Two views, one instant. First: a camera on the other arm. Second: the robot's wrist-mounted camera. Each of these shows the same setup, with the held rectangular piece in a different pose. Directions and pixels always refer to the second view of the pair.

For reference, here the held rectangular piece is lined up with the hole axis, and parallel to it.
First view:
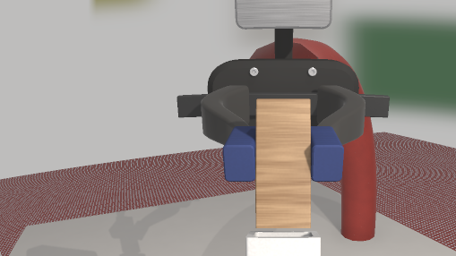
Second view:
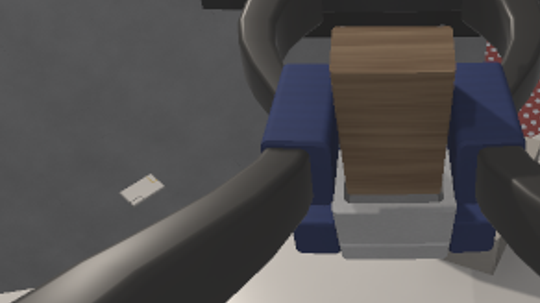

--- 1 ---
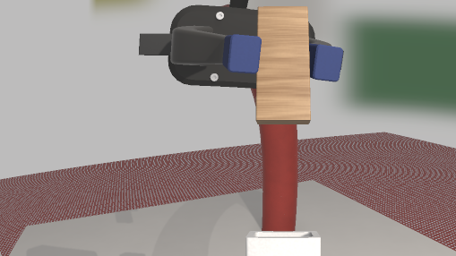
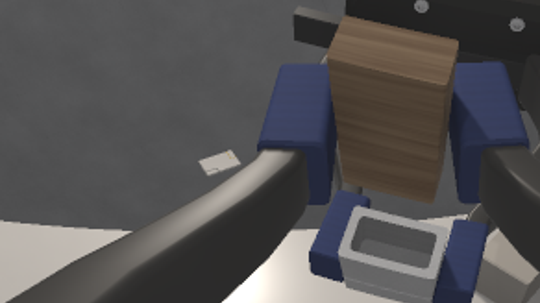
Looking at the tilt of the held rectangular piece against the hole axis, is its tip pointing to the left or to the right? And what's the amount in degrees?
0°

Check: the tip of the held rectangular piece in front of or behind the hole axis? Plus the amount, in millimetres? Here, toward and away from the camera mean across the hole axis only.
0.4 mm behind

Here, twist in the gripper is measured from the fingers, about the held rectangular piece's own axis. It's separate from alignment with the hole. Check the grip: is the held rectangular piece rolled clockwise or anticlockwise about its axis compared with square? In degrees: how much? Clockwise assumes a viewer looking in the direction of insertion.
16° clockwise
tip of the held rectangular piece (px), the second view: (393, 175)
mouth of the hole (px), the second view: (393, 242)

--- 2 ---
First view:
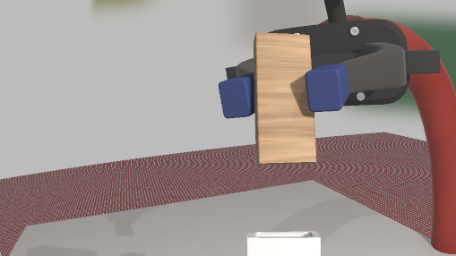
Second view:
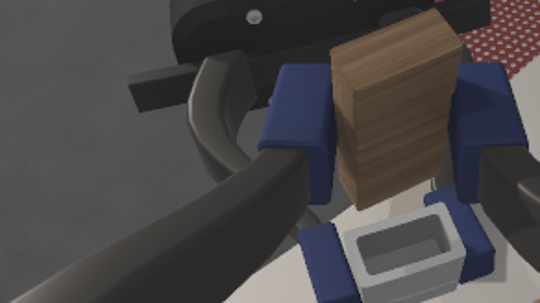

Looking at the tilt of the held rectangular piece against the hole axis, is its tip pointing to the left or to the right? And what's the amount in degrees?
2° left

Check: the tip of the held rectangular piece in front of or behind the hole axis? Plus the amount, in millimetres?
5.8 mm behind

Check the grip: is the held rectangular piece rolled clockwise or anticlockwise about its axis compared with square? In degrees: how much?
28° anticlockwise
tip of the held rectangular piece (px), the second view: (389, 176)
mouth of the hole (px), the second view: (404, 244)

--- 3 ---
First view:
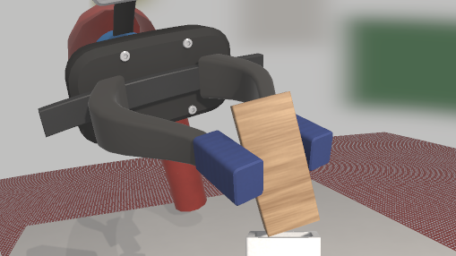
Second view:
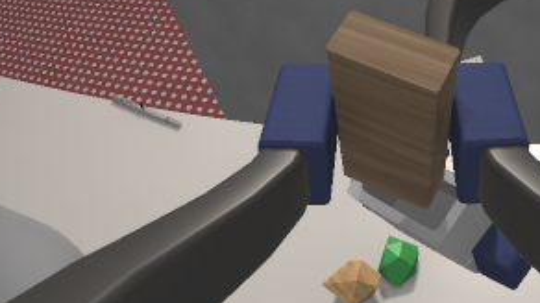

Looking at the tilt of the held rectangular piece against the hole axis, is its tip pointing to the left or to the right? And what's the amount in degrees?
21° left

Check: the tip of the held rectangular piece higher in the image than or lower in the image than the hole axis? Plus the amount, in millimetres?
2.0 mm higher

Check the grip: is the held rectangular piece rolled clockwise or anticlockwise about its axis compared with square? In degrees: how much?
26° clockwise
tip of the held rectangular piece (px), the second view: (393, 175)
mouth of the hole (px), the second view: (409, 189)

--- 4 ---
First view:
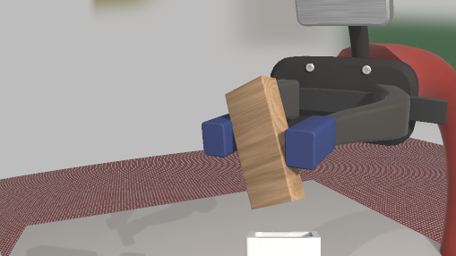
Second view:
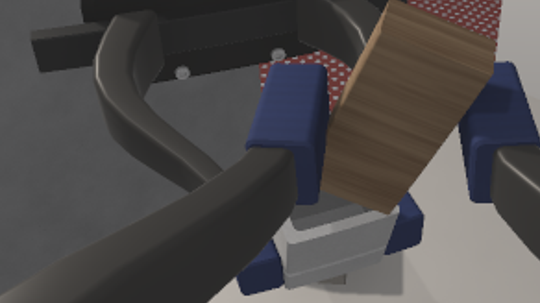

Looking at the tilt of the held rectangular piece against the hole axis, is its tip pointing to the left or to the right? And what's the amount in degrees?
12° left

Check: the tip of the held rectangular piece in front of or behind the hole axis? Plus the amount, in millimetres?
0.9 mm in front

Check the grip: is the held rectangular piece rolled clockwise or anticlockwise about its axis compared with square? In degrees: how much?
11° clockwise
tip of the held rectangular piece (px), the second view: (349, 182)
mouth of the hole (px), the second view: (333, 199)

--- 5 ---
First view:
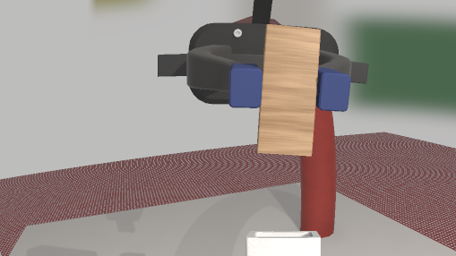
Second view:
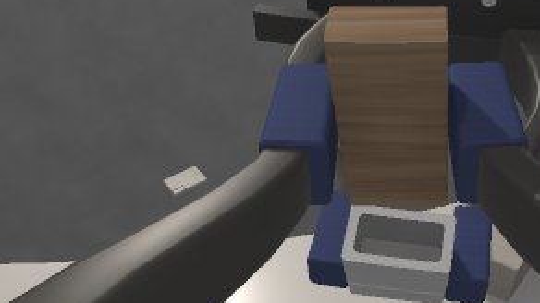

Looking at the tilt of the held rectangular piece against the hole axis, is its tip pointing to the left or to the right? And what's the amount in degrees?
3° right

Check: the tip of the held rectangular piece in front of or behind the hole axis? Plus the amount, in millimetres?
0.0 mm

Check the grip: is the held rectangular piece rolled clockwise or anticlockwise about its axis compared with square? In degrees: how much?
3° clockwise
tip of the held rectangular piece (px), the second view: (399, 189)
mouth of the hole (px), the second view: (399, 237)
